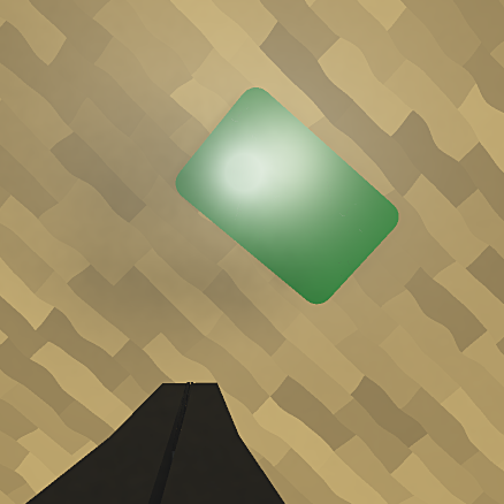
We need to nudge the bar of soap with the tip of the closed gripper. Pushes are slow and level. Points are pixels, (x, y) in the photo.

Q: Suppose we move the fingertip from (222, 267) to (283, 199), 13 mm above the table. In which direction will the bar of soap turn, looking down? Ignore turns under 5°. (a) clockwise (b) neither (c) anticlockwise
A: b
